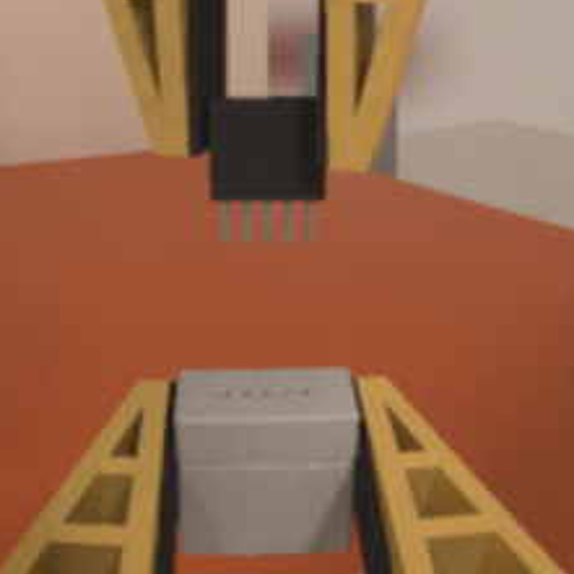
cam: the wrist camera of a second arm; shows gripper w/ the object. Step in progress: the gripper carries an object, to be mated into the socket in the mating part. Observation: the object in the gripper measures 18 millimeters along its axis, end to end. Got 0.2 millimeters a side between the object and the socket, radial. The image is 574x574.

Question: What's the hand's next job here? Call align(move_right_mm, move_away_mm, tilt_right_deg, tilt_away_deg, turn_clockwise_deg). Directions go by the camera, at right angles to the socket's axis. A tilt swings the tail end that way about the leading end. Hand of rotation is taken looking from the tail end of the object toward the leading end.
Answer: align(0.0, 0.0, 0, 0, 0)
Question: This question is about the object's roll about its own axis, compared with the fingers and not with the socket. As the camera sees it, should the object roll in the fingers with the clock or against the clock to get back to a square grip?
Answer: with the clock
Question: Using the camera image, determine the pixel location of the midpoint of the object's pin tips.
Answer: (266, 242)
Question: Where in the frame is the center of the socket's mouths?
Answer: (265, 392)
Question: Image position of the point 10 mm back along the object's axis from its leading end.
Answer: (267, 165)
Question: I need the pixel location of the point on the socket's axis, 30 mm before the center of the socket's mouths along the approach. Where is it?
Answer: (267, 177)
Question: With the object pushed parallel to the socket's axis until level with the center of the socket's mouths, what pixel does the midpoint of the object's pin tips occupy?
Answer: (265, 392)
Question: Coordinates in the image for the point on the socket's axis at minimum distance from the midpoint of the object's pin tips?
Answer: (266, 242)
